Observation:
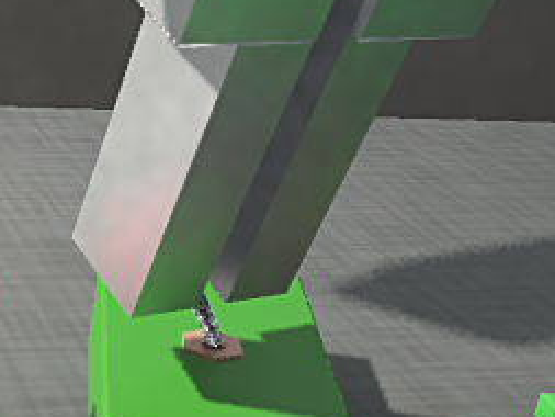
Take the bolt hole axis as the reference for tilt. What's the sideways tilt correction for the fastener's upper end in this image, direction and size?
Right, 25°
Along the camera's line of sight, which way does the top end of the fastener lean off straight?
Toward the camera
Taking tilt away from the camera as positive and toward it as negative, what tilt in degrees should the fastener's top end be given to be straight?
+21°
